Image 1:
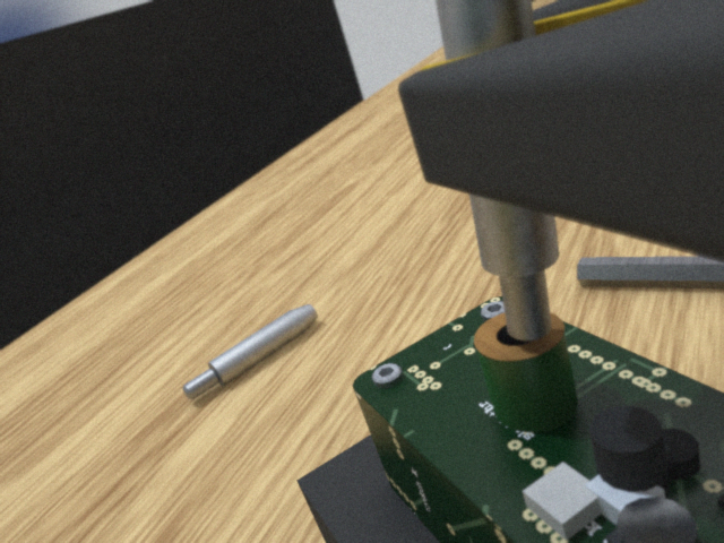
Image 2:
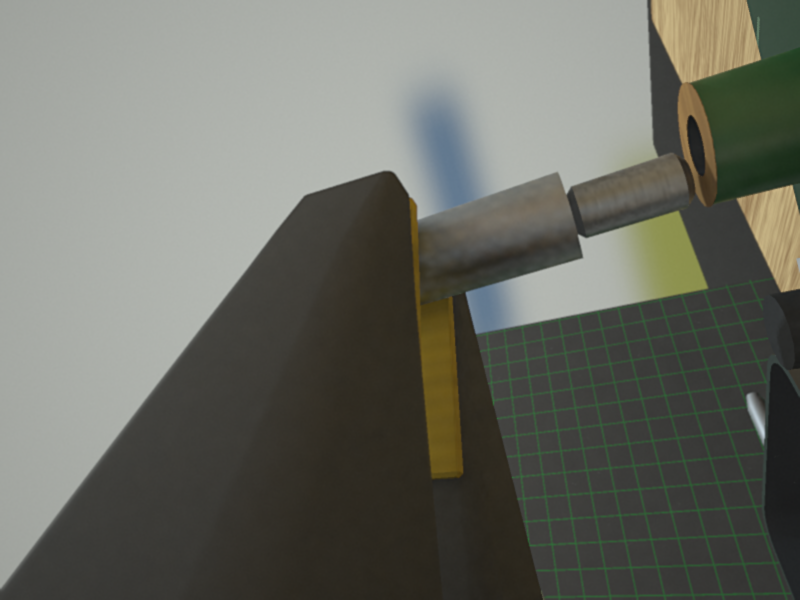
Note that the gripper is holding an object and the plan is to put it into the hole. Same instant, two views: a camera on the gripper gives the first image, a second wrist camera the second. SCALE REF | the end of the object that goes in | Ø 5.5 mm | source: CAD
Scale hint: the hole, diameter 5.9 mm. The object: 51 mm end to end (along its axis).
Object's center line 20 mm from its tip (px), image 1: (509, 188)
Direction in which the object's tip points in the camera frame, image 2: [0.91, -0.27, -0.31]
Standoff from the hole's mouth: 1 mm
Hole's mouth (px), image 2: (696, 145)
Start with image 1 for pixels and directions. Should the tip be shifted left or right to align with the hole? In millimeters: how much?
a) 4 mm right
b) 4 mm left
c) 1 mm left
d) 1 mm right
c
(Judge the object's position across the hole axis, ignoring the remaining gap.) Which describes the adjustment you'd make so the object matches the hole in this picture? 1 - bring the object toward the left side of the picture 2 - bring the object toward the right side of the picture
1
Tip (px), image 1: (530, 332)
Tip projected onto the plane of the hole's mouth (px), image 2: (702, 173)
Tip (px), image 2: (687, 177)
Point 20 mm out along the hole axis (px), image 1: (485, 195)
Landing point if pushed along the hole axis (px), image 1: (531, 340)
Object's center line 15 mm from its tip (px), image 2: (531, 227)
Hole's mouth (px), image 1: (518, 333)
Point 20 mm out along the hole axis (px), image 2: (489, 204)
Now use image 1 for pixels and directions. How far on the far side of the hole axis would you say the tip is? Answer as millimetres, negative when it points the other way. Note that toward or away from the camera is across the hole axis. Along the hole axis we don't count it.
-2
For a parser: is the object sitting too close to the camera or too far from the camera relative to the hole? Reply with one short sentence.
It is too close to the camera.
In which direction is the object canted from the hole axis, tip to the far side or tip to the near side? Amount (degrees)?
Far side, 2°
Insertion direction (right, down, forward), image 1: [0.30, 0.86, 0.41]
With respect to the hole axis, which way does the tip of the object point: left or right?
Left
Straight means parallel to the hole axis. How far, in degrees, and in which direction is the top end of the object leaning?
4° to the right
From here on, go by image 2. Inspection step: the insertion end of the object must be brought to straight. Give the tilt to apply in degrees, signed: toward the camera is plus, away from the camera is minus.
3°
